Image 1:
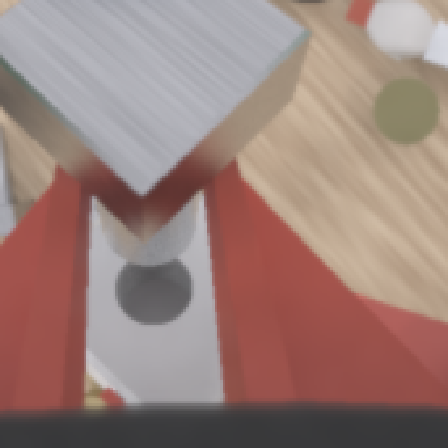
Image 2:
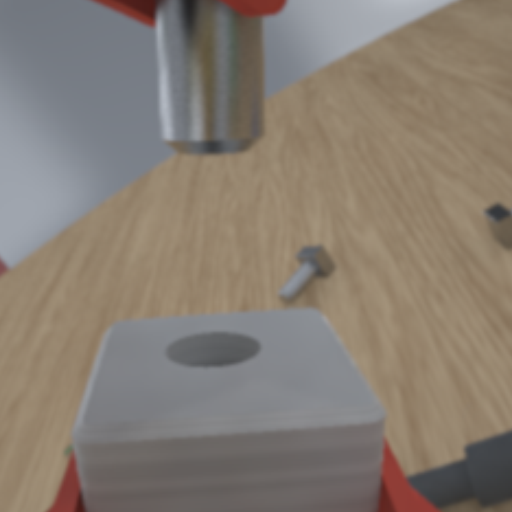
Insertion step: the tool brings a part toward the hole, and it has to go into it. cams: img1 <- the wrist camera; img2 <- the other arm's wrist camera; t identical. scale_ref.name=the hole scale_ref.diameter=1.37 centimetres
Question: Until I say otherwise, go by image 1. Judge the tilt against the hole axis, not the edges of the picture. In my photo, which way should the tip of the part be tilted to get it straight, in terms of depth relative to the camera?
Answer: Toward the camera
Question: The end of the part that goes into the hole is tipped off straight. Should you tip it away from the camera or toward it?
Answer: toward
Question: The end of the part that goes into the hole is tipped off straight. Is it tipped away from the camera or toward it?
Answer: away
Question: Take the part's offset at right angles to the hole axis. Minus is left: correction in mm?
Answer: -1.2 mm
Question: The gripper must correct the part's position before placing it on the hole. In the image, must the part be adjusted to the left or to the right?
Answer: To the left
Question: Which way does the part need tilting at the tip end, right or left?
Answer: Right
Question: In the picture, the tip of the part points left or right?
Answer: left
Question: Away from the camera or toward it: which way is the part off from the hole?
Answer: away
